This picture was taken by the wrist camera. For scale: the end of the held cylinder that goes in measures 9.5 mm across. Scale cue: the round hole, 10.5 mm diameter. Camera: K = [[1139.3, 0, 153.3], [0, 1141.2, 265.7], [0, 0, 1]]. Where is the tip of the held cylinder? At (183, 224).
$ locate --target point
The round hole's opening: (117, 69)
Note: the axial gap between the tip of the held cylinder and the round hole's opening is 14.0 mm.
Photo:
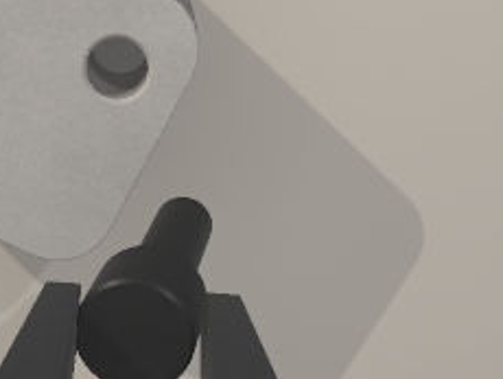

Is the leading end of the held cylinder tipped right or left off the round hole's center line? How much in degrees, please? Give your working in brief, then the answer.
Leading end at (183, 224)
30 mm back along its center line: (153, 293)
If it were straight, that would be at (188, 297)
The difference has a component of 35.7 px left
At about 7.15 px/mm, that's 35.7 / 7.15 = 5.0 mm
Its tail end leans asin(5.0 / 30) = 10° that way, so its leading end points right
=> right, 10°
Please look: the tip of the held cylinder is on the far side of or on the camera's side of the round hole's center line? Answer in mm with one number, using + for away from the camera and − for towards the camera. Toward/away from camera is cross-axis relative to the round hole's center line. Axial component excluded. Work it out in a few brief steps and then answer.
Leading end at (183, 224), round hole at (117, 69)
Gap along the axis ≈ 14.0 mm
Pushed straight in, it lands at (181, 197)
Its miss has a component of 127.1 px away from the camera
Scale that way ≈ 5.66 px/mm
Offset = 127.1 / 5.66 = 22.5 mm
=> 22.5
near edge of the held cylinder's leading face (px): (184, 197)
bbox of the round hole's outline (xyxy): [85, 38, 148, 100]
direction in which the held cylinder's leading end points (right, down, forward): [0.17, -0.35, 0.92]
